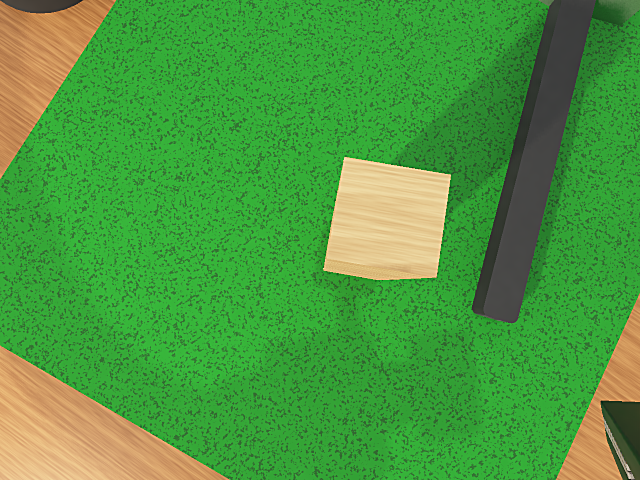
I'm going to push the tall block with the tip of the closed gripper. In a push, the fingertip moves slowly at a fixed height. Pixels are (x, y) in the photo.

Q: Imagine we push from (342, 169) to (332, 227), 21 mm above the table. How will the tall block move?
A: It slides, and turns counterclockwise by about 30° (seen from above).
